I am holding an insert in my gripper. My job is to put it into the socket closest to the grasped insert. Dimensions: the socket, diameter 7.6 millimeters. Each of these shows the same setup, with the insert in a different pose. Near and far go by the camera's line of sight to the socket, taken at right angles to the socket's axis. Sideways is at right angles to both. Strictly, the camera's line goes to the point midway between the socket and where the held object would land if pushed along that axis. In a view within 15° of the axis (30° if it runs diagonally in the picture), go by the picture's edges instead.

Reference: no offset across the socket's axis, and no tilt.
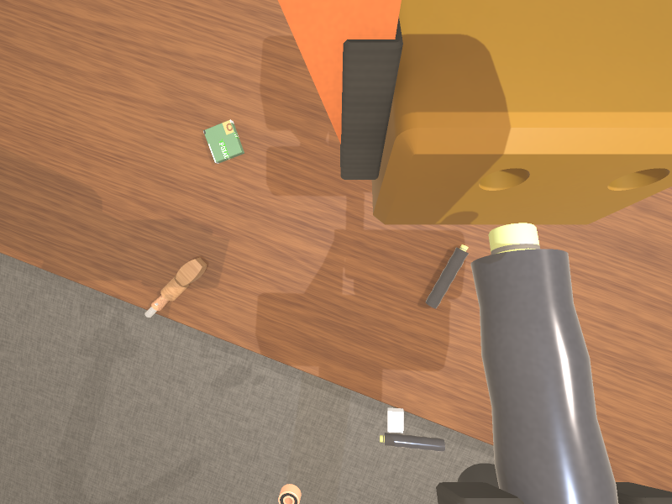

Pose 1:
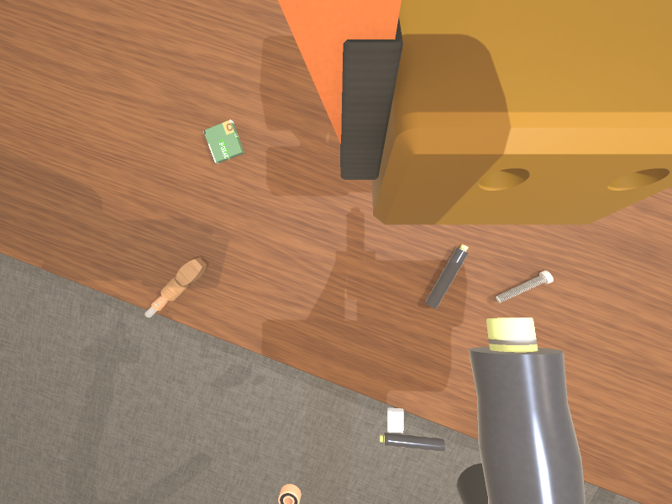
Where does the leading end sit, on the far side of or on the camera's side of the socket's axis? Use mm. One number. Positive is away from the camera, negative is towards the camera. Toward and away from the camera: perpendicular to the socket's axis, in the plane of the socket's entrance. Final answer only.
+4.0
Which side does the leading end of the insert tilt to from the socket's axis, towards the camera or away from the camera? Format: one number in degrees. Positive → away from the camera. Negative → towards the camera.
-3
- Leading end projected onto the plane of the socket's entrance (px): (490, 192)

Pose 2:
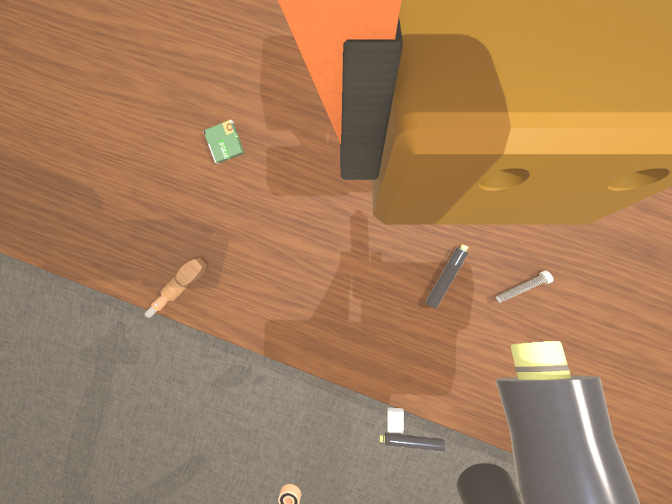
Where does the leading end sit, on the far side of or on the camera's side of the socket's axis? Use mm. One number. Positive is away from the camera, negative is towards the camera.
+3.6
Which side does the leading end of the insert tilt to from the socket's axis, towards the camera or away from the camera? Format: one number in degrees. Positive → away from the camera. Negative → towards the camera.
+2
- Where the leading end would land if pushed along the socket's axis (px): (509, 187)
